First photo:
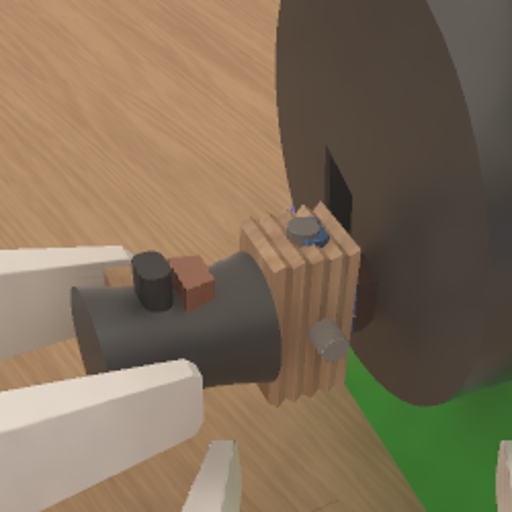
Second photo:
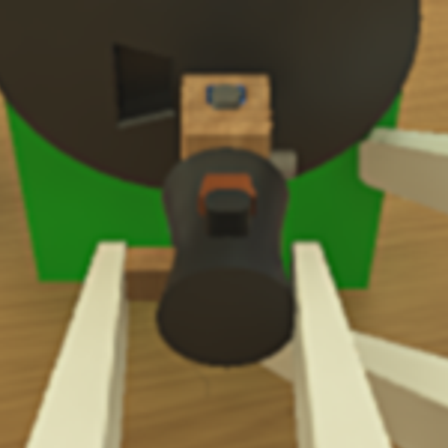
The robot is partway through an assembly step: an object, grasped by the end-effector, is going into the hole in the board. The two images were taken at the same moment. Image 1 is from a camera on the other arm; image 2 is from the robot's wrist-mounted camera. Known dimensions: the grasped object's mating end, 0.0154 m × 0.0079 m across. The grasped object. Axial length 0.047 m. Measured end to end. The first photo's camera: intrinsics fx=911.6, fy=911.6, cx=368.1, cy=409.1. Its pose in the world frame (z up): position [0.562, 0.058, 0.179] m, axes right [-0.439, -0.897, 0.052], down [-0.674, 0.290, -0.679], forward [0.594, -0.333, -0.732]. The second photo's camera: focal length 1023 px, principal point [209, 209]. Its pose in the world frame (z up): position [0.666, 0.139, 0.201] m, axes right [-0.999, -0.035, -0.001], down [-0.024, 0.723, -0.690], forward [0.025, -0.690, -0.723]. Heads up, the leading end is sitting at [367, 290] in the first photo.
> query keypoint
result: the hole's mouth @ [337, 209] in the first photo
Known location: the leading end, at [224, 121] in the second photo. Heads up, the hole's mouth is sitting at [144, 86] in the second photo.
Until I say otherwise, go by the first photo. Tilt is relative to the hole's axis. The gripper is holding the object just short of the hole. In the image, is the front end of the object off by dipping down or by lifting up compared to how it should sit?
down
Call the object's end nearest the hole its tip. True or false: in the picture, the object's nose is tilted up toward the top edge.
False
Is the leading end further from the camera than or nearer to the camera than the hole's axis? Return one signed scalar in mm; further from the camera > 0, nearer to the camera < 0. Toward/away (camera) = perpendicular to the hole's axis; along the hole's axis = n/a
-6.1
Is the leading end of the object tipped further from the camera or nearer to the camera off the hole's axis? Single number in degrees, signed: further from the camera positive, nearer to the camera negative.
4
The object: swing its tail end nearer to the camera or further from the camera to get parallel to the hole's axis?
further
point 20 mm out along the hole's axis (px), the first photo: [228, 235]
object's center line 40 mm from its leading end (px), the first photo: [137, 346]
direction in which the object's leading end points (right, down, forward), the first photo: [0.88, -0.27, 0.40]
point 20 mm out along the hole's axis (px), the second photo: [134, 166]
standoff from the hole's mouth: 0.7 mm
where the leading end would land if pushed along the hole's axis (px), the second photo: [224, 119]
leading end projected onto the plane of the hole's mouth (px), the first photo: [371, 289]
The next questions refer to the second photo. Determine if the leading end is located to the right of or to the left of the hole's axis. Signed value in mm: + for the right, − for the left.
14.6
